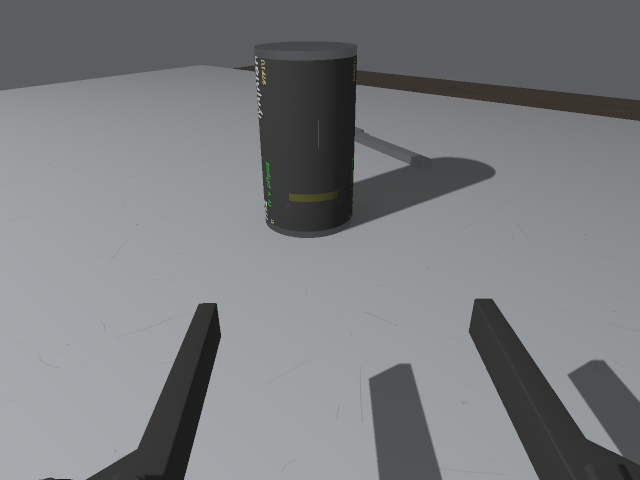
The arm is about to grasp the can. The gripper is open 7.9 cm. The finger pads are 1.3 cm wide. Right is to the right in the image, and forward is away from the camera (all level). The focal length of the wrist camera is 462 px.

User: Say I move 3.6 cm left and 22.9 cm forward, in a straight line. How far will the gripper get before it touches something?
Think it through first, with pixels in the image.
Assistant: Path of the gripper's tip: (345, 318) to (282, 130)
Height above the table: 6.1 cm to 6.1 cm
After 18.7 cm, a finger hits the can at (347, 137).
Answer: About 18.7 cm
